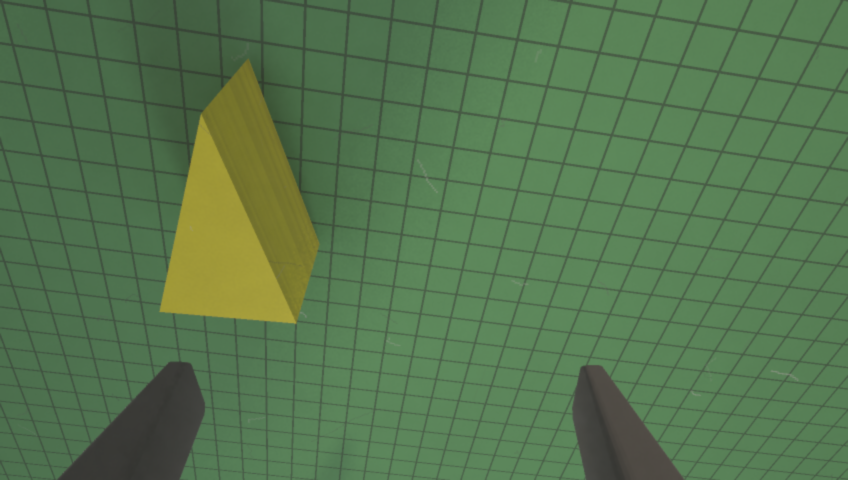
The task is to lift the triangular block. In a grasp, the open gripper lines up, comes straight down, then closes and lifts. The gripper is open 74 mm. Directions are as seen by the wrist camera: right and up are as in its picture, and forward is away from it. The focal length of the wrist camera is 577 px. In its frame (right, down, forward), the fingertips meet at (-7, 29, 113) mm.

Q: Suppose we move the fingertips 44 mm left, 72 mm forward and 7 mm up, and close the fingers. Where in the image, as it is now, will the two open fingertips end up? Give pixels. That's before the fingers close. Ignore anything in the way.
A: (147, 306) and (377, 308)

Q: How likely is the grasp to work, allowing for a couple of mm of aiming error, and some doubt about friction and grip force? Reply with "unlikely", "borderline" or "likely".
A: unlikely
